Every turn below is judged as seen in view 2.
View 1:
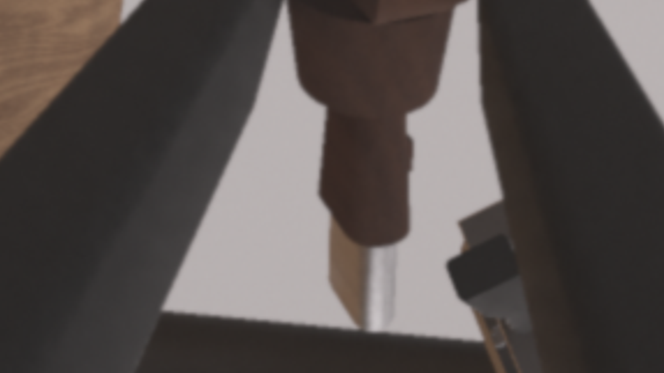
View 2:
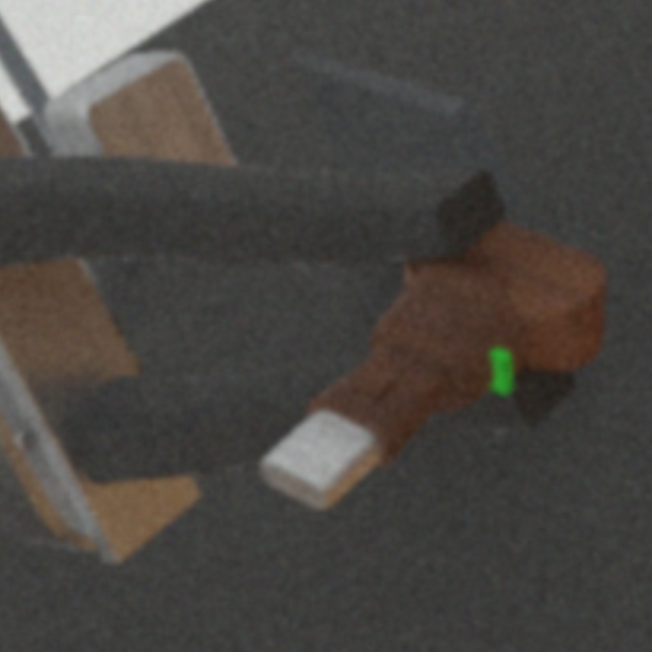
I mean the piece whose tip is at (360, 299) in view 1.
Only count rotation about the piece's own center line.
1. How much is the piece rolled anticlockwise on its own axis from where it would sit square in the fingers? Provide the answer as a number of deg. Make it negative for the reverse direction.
-27
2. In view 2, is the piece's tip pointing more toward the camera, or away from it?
toward
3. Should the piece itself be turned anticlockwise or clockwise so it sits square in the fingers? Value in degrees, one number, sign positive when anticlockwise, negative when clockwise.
27
